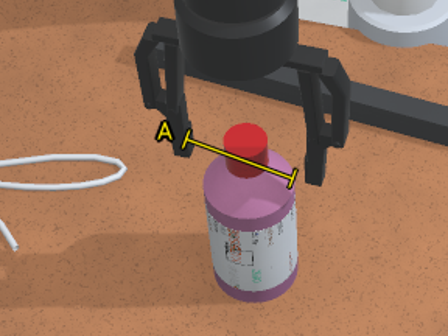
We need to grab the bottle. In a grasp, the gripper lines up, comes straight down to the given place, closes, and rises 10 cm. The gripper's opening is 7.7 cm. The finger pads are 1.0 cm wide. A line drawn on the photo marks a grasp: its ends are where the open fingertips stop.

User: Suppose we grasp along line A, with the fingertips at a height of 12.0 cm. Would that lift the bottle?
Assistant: Yes
